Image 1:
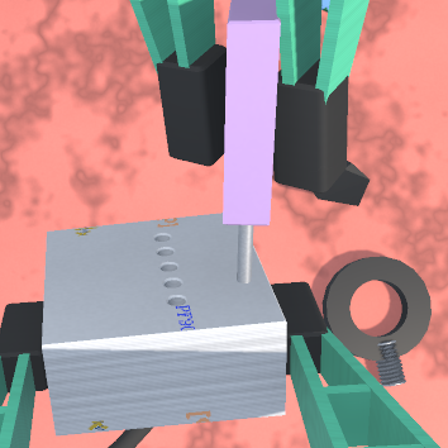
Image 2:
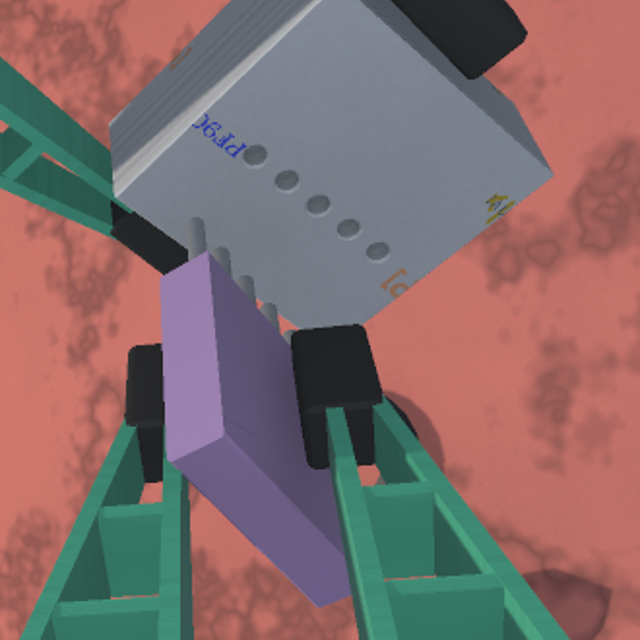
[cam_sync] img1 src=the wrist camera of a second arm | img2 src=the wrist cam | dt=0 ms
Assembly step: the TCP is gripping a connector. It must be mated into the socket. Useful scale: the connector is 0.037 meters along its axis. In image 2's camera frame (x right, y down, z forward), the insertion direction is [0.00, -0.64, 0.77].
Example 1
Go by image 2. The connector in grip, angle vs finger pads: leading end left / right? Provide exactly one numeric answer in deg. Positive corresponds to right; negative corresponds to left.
0
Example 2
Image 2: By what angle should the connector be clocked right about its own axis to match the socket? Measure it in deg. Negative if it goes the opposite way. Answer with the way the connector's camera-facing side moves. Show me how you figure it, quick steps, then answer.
Across its leading end, its midline runs from [237, 285] to [252, 278]
Matched to the socket, that would run from [238, 286] to [250, 276]
So it's rolled about 12° right
Answer: -12
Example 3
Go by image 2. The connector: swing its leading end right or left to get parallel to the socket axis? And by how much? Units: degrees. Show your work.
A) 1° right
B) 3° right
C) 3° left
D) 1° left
Leading end at [244, 281]
30 mm back along its center line: [267, 472]
If it were straight, that would be at [282, 470]
The difference has a component of 14.7 px left
At about 10.36 px/mm, that's 14.7 / 10.36 = 1.4 mm
Its back end leans asin(1.4 / 30) = 3° that way, so its leading end points right
Answer: C
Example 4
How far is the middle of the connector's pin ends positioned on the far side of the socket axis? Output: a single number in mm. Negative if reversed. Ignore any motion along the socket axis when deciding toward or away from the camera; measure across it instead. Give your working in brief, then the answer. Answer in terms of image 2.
Image 2: leading end at [244, 281], socket at [318, 206]
Image 1: leading end at [245, 245], socket at [169, 266]
Let g be the gap along the axis, d the offset away from image 2's camera, and s the offset to the right in image 2
s ≈ -10.0 mm
In image 2 it looks 5.9 mm out along the axis: 0.59 g + 0.81 d + 0.05 s = 5.9
In image 1 it looks 2.4 mm out along the axis: 0.87 g + 0.43 d + 0.23 s = 2.4
Solving: g = 2.3 mm, d = 6.2 mm
Answer: 6.2
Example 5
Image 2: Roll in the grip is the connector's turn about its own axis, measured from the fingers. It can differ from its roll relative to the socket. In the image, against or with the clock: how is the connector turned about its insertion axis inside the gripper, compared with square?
against the clock
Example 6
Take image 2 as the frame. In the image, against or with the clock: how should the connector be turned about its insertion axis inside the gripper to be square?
with the clock
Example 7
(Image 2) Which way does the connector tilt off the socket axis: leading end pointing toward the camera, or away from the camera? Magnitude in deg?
0°
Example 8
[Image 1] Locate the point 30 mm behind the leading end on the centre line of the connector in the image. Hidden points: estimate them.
[253, 48]
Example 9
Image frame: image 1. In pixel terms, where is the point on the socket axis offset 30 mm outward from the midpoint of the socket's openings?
[156, 75]
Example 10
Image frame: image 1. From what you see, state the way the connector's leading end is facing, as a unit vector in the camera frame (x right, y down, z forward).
[0.08, 0.85, 0.51]
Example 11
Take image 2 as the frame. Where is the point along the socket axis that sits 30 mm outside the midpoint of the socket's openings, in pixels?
[371, 386]
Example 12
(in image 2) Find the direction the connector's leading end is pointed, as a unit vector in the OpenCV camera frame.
[0.04, -0.65, 0.76]
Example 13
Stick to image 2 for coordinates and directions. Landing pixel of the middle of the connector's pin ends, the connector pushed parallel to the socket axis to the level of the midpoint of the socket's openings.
[242, 269]
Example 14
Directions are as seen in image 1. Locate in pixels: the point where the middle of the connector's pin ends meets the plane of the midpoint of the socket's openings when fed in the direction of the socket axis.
[245, 259]
